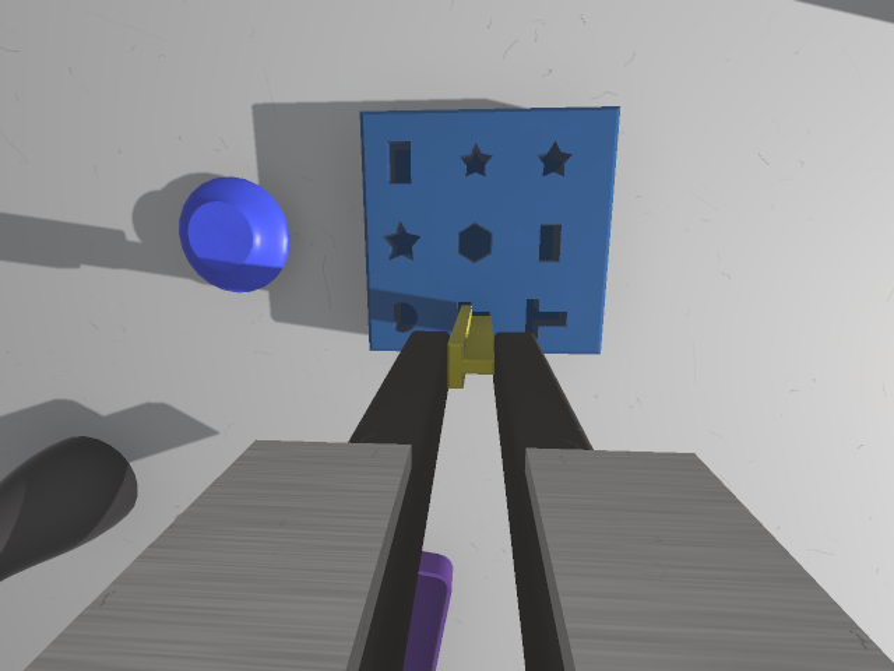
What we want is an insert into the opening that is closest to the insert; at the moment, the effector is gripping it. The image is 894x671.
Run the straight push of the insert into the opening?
Not yet. Move the insert 1 mm left. Then slide it straight in.
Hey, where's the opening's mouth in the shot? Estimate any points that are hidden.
(473, 318)
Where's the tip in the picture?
(476, 320)
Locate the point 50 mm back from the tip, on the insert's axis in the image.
(473, 345)
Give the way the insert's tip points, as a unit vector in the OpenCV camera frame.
[0.09, -0.22, 0.97]
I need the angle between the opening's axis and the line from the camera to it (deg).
10 degrees
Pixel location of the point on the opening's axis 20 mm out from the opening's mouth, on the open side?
(473, 326)
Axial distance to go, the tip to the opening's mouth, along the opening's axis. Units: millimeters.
Can't tell exactly from nearly end-on: probably 0 to 17 mm. A side view would help.
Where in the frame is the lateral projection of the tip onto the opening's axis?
(473, 319)
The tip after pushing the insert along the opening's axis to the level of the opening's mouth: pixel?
(476, 319)
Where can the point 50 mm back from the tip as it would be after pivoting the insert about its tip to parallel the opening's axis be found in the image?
(476, 345)
